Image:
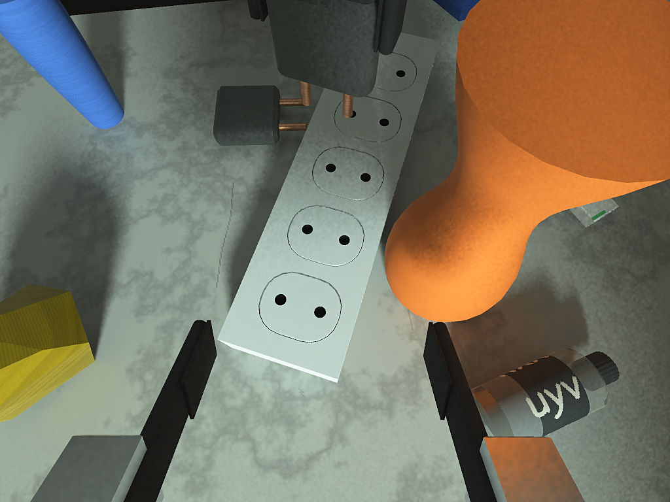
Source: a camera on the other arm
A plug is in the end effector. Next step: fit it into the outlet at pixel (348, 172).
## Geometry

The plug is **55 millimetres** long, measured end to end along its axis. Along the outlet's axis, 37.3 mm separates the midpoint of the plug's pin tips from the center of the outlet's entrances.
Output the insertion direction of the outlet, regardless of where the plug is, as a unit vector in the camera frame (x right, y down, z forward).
[-0.01, 0.37, 0.93]
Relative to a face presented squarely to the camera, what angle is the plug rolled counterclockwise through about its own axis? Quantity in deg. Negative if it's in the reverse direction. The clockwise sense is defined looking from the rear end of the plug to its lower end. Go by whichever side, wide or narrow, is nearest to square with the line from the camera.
-21.8
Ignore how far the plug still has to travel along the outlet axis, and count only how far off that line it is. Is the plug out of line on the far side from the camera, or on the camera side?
On the far side from the camera, 8.4 mm.
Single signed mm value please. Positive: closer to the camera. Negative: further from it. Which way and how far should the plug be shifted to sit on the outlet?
8.4
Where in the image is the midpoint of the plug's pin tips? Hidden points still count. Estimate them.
(327, 108)
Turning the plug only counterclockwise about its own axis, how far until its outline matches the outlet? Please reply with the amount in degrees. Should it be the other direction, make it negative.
2.6
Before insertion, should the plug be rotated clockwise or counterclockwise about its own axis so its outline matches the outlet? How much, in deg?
Counterclockwise, 2.6°
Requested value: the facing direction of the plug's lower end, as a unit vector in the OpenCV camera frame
[-0.01, 0.37, 0.93]
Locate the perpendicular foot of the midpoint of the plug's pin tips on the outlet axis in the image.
(350, 124)
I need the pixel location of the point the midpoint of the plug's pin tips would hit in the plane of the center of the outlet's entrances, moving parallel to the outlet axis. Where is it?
(328, 158)
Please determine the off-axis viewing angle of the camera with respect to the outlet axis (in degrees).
33.2°
